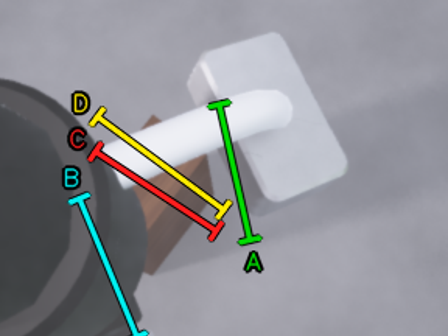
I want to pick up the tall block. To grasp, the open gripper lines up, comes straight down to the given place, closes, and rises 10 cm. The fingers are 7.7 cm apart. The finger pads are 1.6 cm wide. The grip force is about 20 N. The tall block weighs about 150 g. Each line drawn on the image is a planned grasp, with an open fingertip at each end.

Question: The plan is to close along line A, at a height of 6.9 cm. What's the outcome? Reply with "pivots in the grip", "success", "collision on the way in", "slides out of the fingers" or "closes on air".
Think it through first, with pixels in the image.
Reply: Open fingertips: (219, 104) and (249, 240)
Way in: clear.
Between the pads: nothing. They close 0.5 cm to the side of it.
Answer: closes on air
